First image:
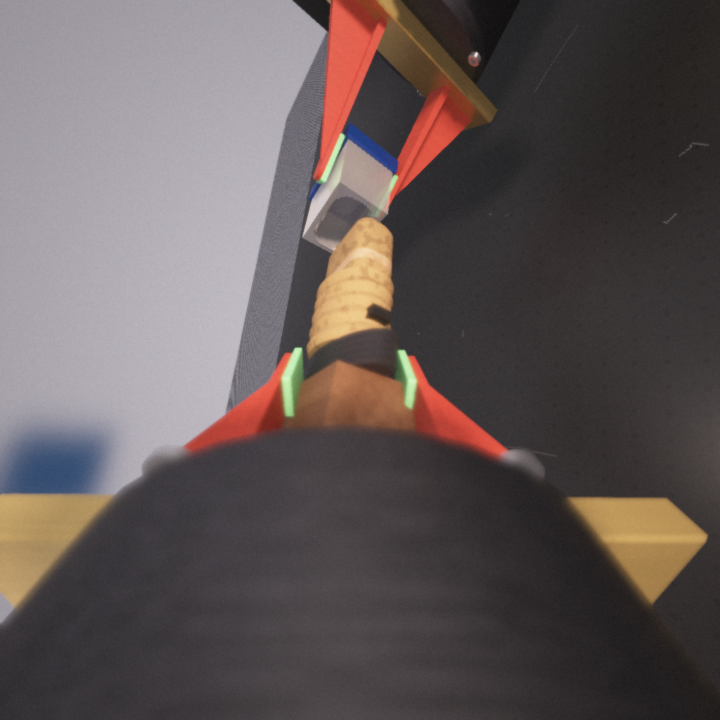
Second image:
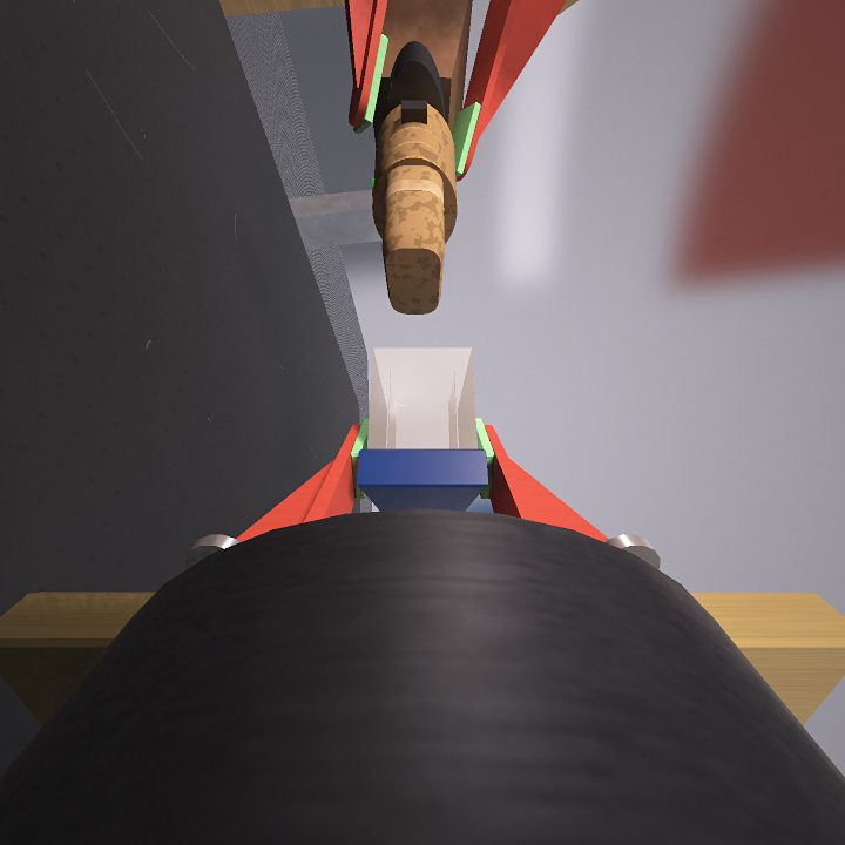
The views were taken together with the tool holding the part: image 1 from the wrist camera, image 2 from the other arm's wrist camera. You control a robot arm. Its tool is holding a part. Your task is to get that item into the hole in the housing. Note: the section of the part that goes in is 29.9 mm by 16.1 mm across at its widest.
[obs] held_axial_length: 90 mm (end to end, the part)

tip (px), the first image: [360, 244]
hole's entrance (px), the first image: [342, 226]
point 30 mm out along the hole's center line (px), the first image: [331, 279]
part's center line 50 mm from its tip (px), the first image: [346, 357]
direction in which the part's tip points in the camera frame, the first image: [0.09, -0.90, 0.42]
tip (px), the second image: [413, 285]
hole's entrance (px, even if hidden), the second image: [422, 384]
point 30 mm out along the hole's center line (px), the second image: [422, 304]
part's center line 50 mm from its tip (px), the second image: [415, 158]
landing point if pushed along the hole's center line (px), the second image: [413, 352]
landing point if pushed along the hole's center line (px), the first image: [366, 205]

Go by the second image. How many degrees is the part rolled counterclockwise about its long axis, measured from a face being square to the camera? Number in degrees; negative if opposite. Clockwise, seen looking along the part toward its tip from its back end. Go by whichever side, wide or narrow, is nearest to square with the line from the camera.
-2

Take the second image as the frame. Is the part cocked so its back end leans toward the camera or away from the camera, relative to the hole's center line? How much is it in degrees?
toward, 3 degrees

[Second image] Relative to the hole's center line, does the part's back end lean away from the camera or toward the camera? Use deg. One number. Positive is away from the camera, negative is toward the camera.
-3

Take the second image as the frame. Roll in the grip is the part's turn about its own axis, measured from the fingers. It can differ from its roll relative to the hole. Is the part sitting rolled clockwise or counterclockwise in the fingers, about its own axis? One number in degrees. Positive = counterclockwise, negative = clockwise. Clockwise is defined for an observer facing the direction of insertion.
-31

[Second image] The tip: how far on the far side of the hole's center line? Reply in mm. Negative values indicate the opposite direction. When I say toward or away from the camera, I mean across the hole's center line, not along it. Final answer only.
-17.0

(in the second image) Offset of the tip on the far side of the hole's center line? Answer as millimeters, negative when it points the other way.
-17.0
